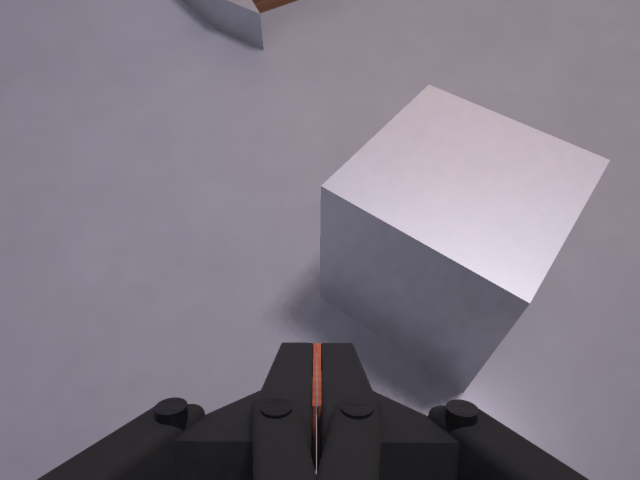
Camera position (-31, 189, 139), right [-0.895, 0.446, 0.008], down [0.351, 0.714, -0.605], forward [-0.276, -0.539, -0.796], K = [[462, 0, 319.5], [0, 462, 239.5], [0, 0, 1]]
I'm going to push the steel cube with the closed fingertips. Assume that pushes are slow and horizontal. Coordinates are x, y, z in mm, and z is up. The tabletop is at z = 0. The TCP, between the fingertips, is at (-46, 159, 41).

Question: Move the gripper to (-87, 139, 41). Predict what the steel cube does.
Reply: It slides along with almost no turn.

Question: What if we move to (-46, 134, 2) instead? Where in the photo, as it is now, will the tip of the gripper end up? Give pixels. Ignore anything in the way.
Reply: (279, 361)

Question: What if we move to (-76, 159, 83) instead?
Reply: (485, 217)

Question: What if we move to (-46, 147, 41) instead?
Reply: (292, 342)

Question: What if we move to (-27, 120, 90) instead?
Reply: (106, 125)
